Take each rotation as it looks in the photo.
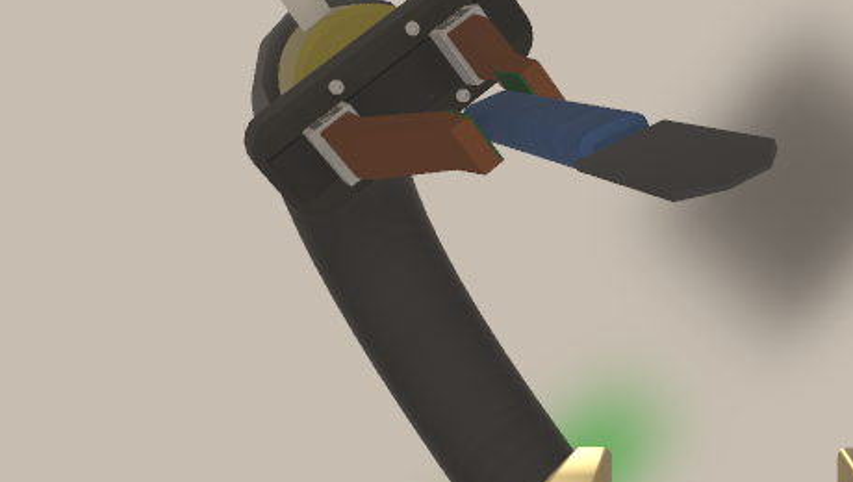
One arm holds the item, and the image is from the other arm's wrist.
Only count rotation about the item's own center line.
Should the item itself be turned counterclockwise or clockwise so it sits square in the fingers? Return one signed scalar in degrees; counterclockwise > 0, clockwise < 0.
+14
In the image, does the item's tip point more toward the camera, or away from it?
Toward
